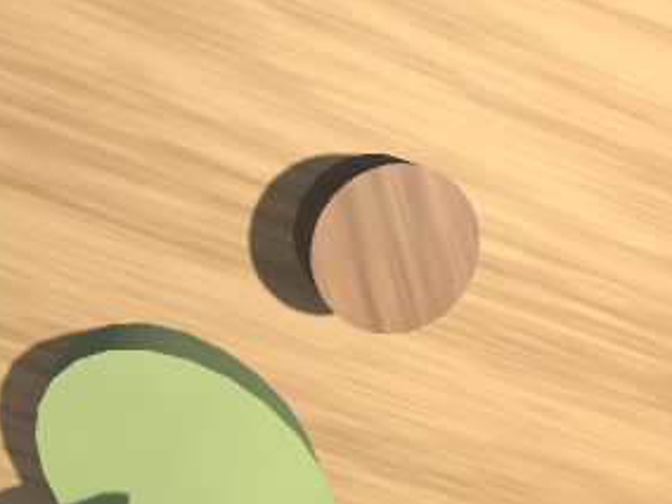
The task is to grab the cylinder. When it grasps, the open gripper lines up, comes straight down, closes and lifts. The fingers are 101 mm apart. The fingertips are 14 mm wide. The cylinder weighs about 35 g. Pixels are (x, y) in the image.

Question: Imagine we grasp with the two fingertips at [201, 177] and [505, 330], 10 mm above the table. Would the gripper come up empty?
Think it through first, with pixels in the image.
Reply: Way in: clear.
The fingers overlap it by 28 mm from their tips.
Width at the pads: 43 mm
Once gripped, the pads press on it head-on.
Weight: about 35 g
Center of mass: [380, 240], 7 mm horizontally from the middle of where it's gripped
The pads can hold that.
Answer: No.
